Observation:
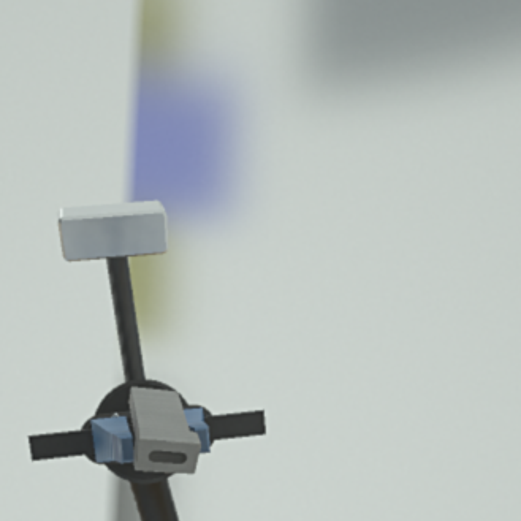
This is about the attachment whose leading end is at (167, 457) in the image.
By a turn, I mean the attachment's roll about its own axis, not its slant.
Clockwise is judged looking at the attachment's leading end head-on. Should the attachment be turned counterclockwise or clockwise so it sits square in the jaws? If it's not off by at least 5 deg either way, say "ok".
counterclockwise
